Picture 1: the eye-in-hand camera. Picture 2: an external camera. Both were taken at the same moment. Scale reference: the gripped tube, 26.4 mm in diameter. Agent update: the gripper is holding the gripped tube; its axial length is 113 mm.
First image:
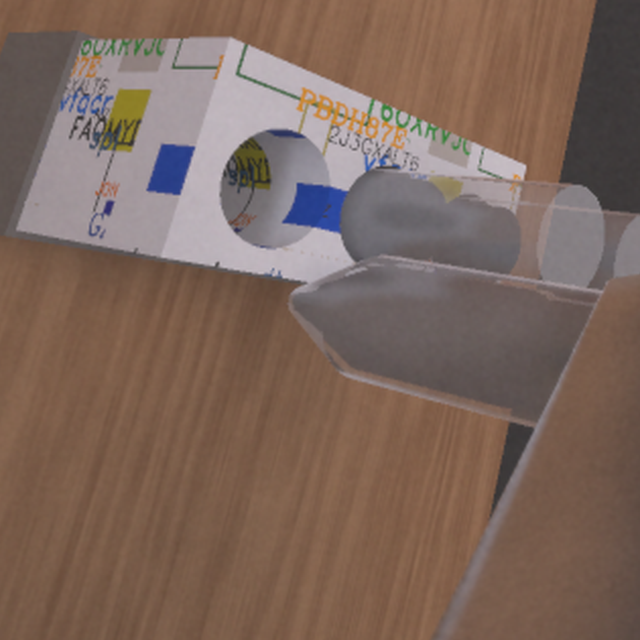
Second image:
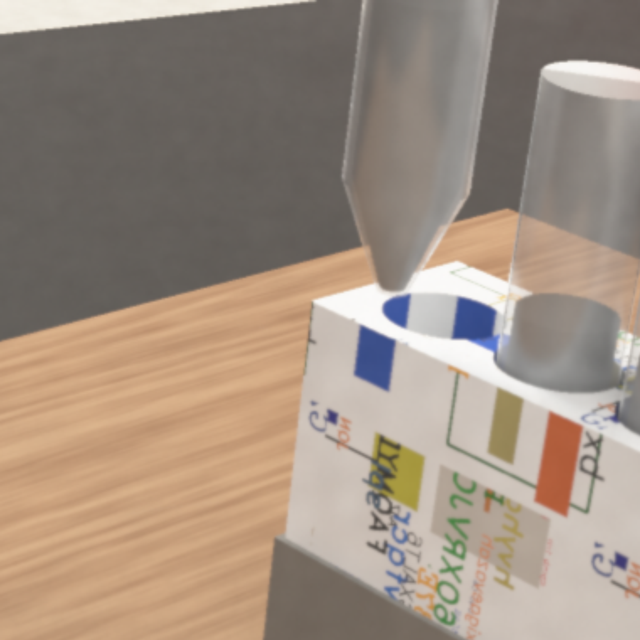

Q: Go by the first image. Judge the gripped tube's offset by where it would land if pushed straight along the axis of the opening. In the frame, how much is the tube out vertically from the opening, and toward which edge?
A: 24 mm, toward the bottom edge
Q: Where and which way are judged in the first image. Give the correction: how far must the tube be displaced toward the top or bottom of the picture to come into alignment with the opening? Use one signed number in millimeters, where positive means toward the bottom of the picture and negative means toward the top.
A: -24 mm
